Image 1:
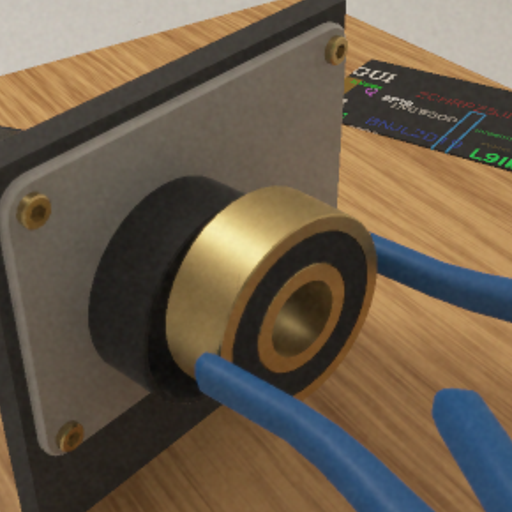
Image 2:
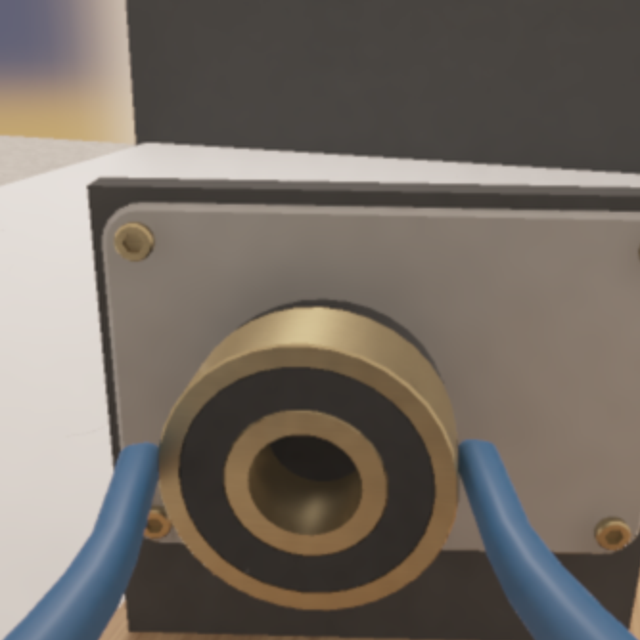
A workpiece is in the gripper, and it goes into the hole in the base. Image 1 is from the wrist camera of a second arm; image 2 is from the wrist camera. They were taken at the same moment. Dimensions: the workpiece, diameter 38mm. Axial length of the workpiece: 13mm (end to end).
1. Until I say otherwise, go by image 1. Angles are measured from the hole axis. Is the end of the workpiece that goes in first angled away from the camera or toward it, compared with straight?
away
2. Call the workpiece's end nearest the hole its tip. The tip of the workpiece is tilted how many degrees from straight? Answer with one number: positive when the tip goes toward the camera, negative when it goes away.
-5°
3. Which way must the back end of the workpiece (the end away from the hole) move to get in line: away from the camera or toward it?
Away from the camera
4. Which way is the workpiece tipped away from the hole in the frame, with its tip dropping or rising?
rising
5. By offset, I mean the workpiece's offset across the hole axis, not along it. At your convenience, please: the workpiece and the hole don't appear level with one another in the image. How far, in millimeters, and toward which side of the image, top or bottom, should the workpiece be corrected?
Toward the bottom, 5.4 mm
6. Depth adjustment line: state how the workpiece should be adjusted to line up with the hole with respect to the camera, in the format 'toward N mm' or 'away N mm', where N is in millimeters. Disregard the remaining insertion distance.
away 5.7 mm
